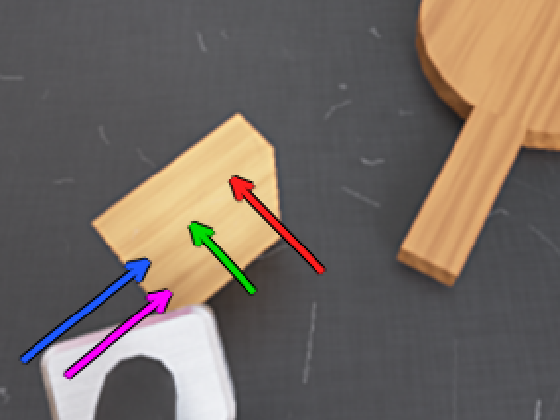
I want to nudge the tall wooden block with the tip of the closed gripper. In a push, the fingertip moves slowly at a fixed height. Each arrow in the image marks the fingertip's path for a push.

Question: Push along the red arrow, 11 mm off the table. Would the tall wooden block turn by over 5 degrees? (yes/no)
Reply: yes
